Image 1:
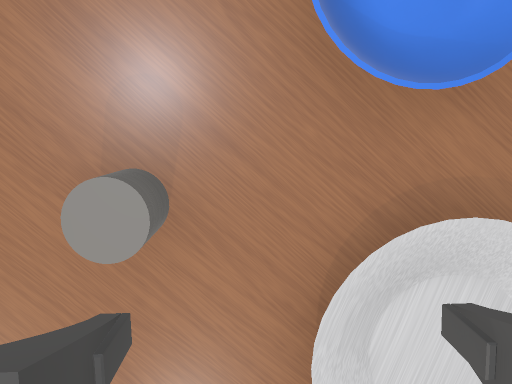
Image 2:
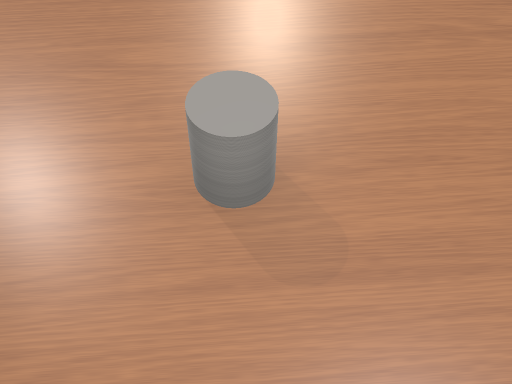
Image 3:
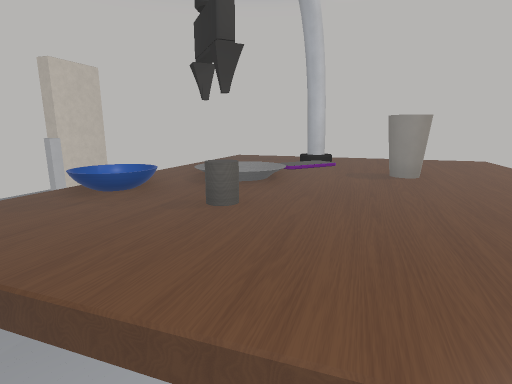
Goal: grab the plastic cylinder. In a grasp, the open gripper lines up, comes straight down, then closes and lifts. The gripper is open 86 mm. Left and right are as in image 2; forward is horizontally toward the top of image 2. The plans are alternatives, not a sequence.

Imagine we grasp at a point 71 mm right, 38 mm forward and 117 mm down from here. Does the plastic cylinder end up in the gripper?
Yes

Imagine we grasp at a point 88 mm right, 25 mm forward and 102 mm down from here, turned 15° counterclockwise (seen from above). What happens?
The fingers miss it, and close on air.

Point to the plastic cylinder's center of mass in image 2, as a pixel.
(233, 141)
